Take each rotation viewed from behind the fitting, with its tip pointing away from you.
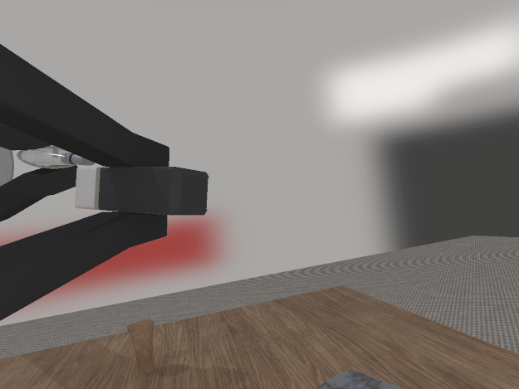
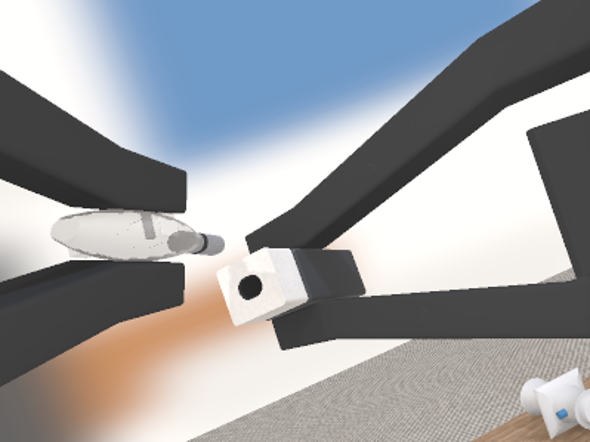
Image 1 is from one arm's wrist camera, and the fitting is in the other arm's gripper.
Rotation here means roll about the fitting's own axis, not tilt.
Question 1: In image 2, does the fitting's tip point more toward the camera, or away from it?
away
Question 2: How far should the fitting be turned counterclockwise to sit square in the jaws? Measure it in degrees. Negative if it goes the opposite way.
-20.3
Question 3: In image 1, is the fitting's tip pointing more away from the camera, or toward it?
toward
